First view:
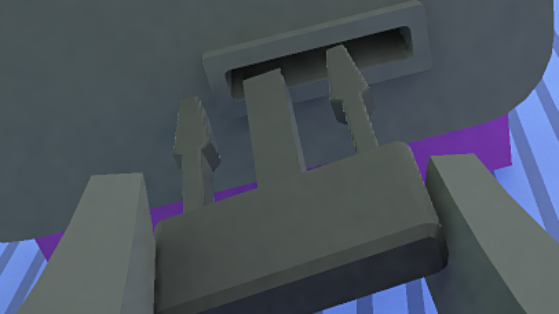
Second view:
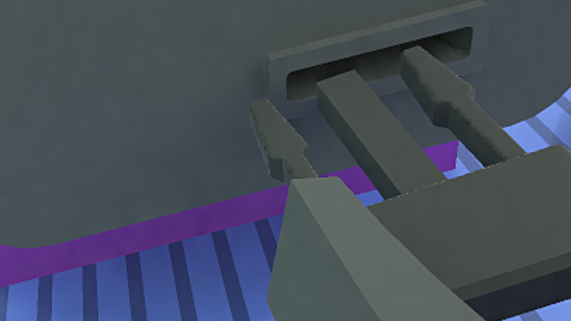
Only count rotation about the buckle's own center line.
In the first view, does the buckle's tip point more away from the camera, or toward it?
Away
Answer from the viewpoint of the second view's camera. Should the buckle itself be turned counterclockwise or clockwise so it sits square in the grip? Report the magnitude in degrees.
Clockwise, 18 degrees
